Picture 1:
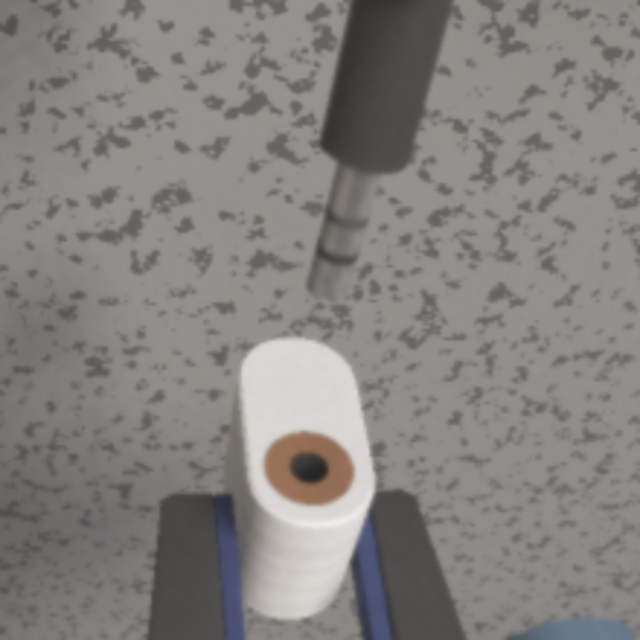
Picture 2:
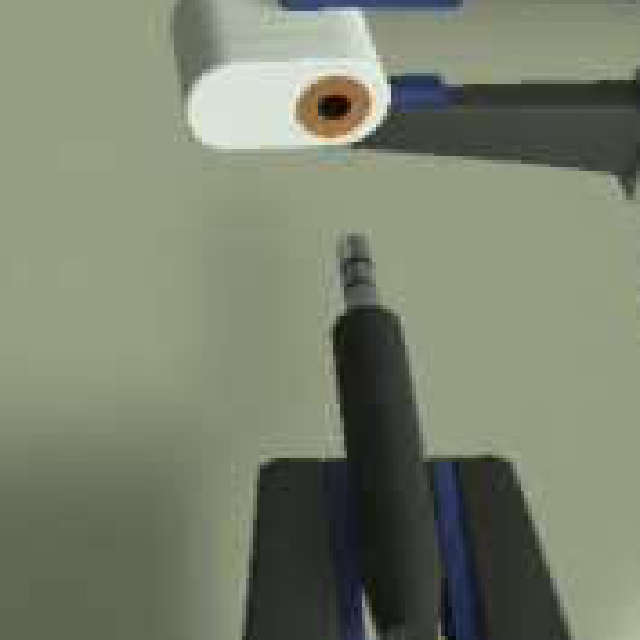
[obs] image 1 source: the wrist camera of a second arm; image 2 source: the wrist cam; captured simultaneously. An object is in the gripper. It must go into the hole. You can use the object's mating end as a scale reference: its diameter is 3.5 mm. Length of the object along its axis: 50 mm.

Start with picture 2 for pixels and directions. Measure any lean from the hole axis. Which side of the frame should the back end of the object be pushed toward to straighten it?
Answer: Right
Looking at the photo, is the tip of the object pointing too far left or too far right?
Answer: It's pointing too far right.
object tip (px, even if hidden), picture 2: (353, 244)
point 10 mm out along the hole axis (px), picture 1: (325, 401)
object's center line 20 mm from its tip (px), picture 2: (373, 374)
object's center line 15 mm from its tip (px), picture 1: (367, 138)
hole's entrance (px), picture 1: (309, 467)
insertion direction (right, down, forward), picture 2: [-0.06, -0.68, 0.73]
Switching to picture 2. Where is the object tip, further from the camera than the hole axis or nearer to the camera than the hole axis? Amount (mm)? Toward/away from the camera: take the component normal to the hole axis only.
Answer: 1.0 mm further
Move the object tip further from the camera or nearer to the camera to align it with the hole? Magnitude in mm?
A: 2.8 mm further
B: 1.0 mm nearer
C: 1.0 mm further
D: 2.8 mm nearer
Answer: B
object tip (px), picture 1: (325, 293)
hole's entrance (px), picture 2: (333, 106)
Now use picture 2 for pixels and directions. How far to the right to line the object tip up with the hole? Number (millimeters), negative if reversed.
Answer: 2.2
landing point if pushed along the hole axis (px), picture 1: (290, 453)
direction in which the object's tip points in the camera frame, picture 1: [-0.09, 0.75, 0.66]
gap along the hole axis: 21.8 mm
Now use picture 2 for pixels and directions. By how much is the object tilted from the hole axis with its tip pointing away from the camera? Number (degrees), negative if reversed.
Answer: 7
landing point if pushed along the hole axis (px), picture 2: (317, 118)
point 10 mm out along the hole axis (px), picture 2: (350, 160)
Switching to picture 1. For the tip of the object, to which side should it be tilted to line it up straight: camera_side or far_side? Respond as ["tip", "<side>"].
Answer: ["tip", "far_side"]
